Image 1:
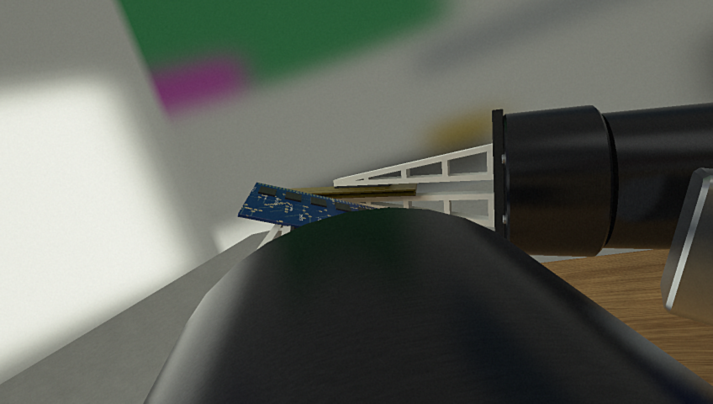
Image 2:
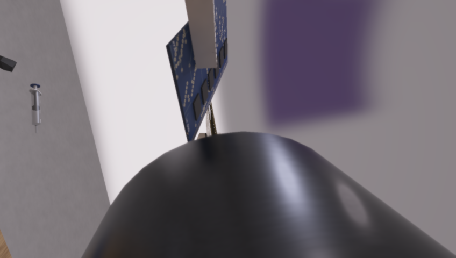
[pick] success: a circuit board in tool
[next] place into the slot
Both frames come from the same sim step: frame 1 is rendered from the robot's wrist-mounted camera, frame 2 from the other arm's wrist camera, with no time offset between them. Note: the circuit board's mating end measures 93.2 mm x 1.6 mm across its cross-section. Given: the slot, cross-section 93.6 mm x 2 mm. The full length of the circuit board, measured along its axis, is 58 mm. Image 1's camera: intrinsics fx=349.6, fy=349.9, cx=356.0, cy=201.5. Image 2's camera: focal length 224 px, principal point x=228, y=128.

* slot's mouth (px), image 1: x=341, y=195
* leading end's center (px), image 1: x=334, y=200
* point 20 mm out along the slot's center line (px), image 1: x=333, y=201
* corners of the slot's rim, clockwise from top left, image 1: x=277, y=196, x=410, y=191, x=410, y=194, x=277, y=199
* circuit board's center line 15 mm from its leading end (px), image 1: x=336, y=207
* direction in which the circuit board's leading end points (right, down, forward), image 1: [-0.13, -0.29, 0.95]
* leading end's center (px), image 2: x=212, y=96
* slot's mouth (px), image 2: x=211, y=118
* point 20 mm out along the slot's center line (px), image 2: x=212, y=91
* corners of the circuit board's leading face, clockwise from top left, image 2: x=225, y=63, x=227, y=64, x=192, y=144, x=189, y=143
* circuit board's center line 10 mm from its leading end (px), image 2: x=211, y=83
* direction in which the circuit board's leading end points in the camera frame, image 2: [0.02, 0.70, 0.71]
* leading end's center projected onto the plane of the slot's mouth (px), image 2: x=211, y=118
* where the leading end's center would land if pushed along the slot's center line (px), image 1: x=341, y=195

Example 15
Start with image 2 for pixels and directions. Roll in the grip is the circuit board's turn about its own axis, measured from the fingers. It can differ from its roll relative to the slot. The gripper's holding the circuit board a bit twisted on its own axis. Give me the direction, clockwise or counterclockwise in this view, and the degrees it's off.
Clockwise, 14°

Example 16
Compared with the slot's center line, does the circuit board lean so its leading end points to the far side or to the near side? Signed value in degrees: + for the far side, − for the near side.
19

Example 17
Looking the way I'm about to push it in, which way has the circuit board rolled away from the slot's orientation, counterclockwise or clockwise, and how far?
Clockwise, 19°.

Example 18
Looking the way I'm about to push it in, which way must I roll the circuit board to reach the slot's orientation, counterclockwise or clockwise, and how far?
Counterclockwise, 19°.

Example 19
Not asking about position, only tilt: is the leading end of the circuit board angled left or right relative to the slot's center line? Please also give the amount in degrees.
5° right

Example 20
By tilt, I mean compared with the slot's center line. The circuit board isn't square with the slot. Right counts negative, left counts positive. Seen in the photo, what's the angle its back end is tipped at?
5°
